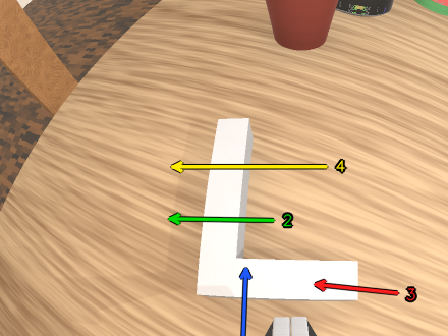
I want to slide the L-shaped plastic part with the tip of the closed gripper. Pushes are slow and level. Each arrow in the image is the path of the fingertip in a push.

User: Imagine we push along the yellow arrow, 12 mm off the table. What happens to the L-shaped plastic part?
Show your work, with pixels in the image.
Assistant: The push goes from (325, 166) to (173, 166).
In the image, it goes mostly left.
The center of mass is at (250, 231).
The push's line passes above the center of mass.
Pushing left, above the center of mass, turns it counterclockwise.
Answer: It slides, and turns counterclockwise by about 45° (seen from above).
